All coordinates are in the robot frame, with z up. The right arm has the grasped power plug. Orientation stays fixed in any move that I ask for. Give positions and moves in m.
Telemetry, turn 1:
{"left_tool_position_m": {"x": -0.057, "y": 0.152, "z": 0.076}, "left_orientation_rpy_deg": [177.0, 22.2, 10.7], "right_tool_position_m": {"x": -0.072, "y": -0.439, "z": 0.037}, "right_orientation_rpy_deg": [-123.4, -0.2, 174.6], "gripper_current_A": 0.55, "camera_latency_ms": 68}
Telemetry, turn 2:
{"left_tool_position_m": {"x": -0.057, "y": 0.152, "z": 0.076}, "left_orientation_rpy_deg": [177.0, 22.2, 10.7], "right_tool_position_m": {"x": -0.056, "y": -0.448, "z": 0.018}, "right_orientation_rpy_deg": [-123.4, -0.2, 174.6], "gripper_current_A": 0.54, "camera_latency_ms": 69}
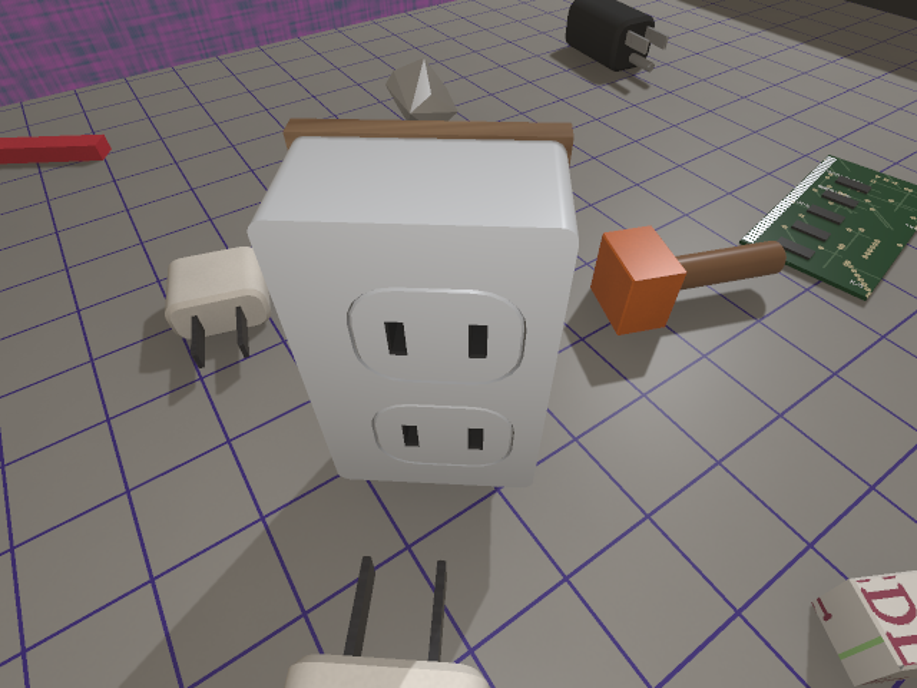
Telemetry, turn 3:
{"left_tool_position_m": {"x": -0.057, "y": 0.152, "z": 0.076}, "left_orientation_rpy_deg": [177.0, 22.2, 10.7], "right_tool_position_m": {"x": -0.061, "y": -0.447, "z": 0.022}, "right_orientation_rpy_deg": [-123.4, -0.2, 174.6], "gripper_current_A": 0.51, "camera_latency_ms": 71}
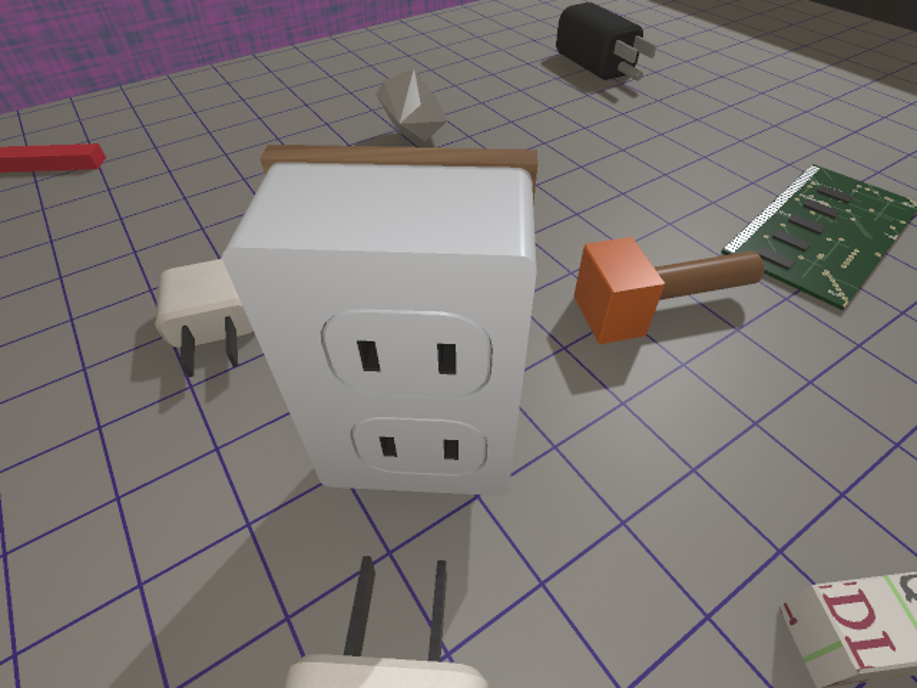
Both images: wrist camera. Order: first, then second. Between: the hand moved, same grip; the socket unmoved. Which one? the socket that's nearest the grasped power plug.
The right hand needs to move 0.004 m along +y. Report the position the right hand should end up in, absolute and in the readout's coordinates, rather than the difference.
{"x": -0.061, "y": -0.443, "z": 0.022}
